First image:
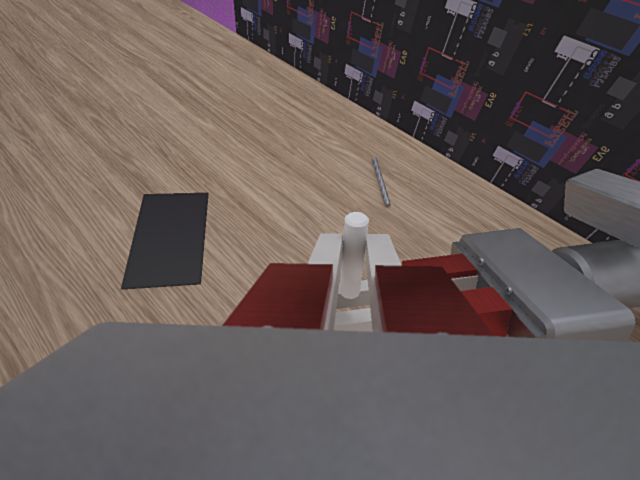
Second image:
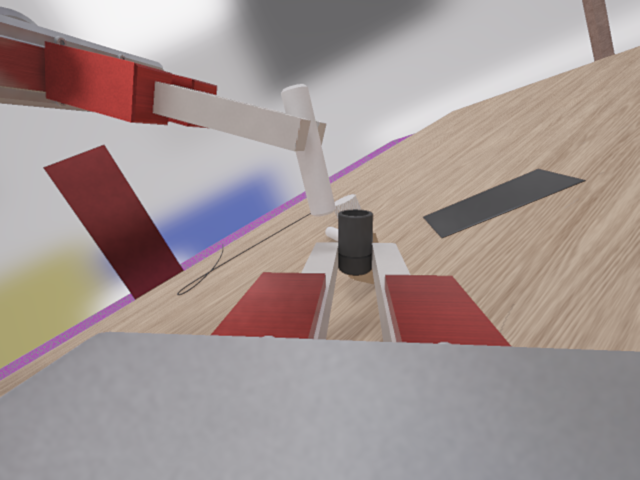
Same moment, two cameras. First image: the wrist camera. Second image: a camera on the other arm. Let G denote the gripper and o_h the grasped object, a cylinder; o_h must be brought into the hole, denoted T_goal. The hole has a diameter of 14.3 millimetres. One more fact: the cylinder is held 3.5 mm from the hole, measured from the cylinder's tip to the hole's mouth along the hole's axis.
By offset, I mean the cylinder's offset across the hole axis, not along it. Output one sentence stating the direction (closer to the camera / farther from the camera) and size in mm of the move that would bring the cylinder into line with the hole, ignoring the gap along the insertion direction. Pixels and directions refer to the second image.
Move it 15.7 mm farther from the camera.
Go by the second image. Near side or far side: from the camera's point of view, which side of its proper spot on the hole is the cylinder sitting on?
Near side
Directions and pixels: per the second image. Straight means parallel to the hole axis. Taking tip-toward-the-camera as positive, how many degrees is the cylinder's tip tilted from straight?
2 degrees
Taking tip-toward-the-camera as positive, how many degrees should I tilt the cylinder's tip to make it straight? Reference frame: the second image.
-2 degrees
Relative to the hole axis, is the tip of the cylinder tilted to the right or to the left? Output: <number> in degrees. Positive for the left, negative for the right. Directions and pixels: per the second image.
-12
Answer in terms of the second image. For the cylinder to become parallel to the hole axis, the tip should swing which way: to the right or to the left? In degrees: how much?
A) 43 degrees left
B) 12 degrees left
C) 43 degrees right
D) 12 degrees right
B
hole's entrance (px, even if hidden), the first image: (319, 284)
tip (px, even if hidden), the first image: (349, 292)
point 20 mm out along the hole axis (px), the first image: (320, 257)
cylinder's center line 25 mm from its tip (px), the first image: (352, 262)
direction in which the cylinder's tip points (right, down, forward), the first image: [-0.01, 0.75, 0.66]
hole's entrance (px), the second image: (355, 212)
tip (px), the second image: (324, 213)
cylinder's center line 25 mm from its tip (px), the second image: (311, 160)
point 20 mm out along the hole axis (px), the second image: (355, 173)
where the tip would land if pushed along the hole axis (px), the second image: (324, 220)
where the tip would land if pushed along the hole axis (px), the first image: (349, 297)
